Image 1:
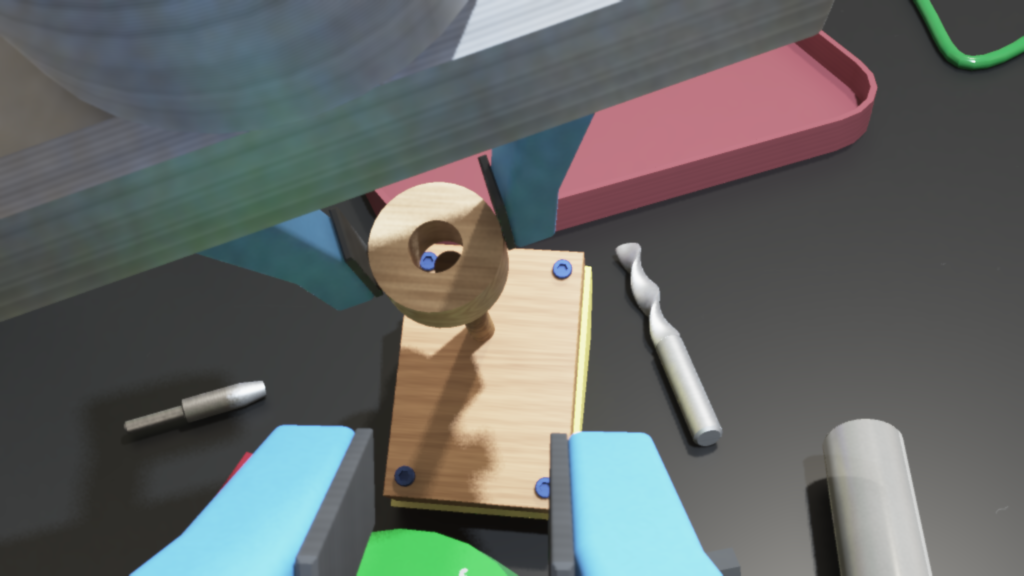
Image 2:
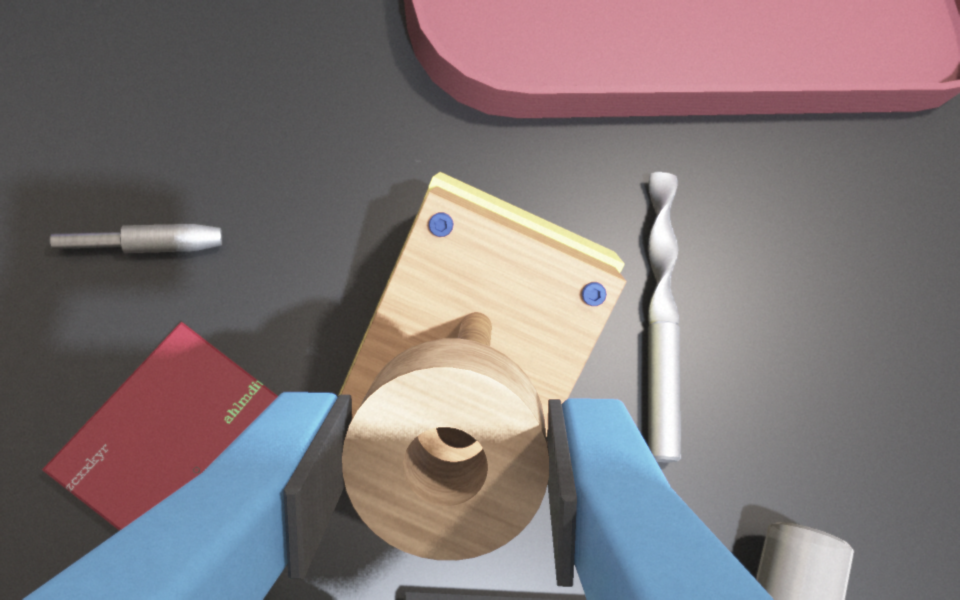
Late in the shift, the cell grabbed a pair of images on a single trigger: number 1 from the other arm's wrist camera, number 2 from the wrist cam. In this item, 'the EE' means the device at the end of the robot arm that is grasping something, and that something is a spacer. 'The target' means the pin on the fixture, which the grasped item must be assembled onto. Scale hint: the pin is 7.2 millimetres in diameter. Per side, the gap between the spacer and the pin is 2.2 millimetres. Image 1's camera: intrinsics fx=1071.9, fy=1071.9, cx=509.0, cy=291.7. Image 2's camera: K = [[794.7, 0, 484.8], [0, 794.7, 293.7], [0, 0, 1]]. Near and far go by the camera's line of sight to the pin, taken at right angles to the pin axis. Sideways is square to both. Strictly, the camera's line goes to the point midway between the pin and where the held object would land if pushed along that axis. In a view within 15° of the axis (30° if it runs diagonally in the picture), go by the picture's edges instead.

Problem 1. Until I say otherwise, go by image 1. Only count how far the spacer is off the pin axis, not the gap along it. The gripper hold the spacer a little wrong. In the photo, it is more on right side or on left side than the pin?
Left side
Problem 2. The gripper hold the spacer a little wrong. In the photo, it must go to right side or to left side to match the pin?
Right side
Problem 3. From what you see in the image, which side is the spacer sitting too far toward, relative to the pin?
The left
